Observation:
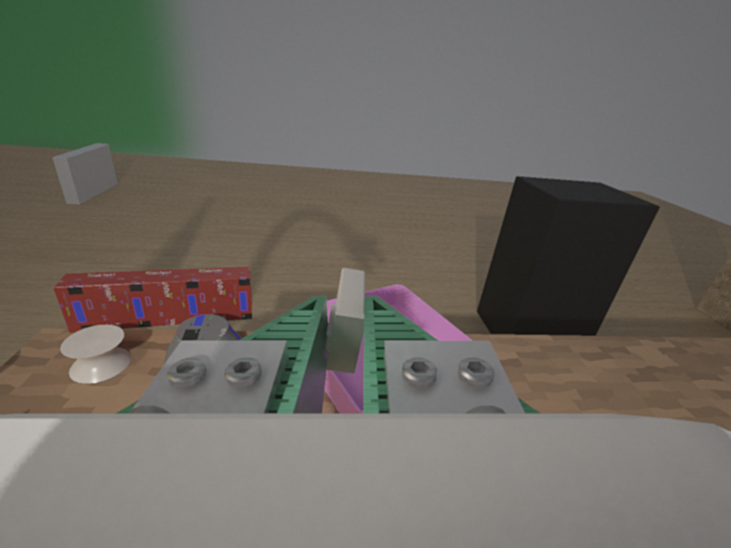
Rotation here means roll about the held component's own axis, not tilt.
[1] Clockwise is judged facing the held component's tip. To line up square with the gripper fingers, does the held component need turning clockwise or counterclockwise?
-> clockwise
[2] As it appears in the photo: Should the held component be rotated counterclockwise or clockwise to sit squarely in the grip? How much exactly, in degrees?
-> 10° counterclockwise
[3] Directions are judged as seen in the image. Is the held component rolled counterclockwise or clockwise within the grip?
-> clockwise
